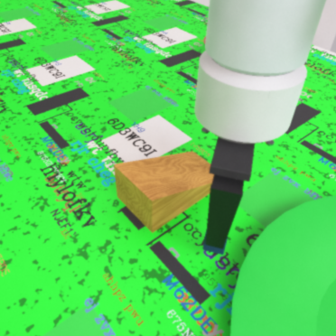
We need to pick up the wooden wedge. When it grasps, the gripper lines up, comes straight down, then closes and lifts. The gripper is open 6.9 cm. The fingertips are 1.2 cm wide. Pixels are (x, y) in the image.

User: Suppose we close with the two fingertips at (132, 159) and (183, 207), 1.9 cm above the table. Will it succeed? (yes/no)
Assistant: yes
